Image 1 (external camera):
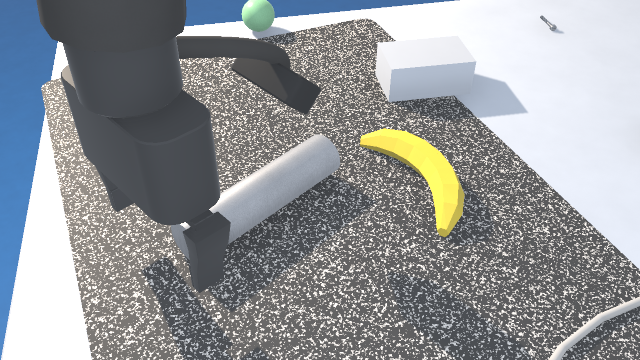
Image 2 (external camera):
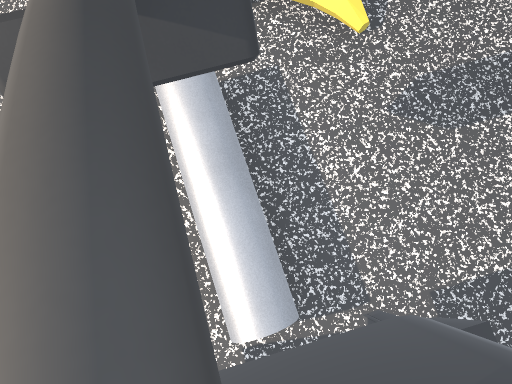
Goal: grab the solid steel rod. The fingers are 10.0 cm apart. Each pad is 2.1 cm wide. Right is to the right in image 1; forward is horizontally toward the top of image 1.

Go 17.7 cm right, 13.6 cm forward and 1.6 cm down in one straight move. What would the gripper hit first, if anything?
The banana
